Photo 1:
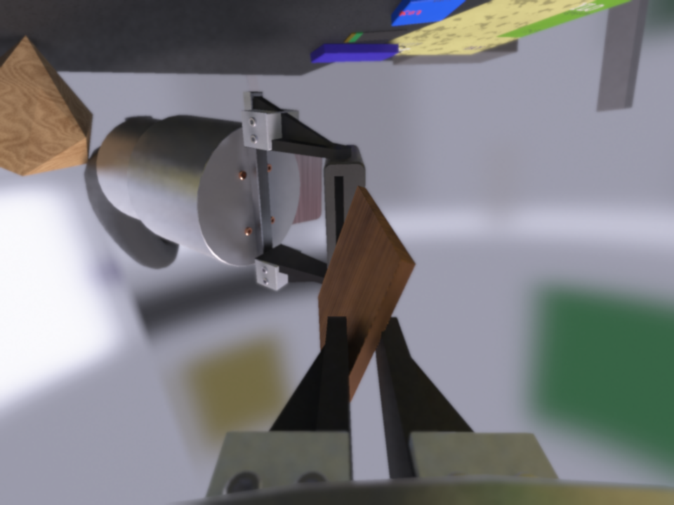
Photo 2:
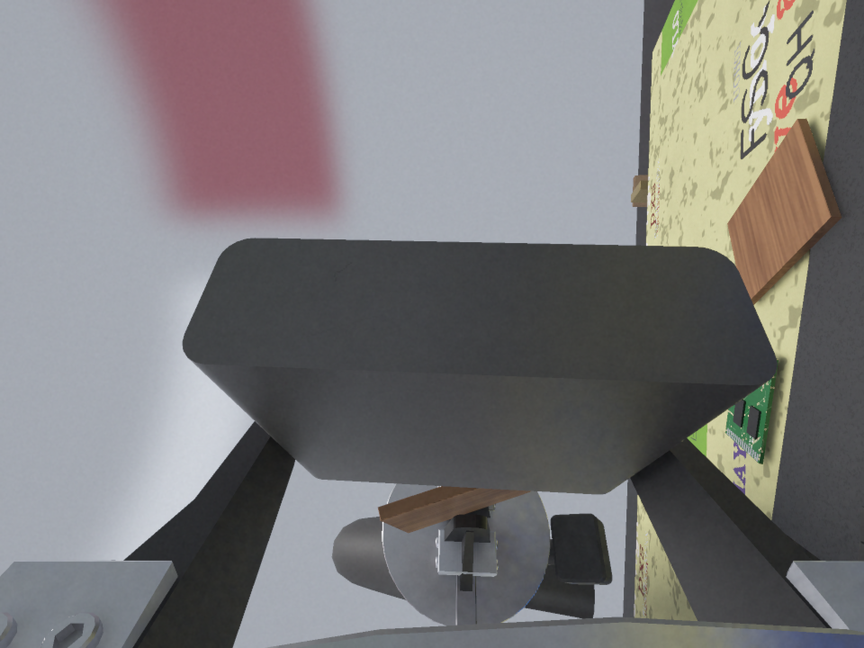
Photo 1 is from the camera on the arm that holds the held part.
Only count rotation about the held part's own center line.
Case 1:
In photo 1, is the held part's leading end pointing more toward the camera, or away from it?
away

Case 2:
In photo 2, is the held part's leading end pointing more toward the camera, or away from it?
toward

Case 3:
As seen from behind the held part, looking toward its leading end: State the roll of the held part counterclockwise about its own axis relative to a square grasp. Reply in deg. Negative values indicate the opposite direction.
-19
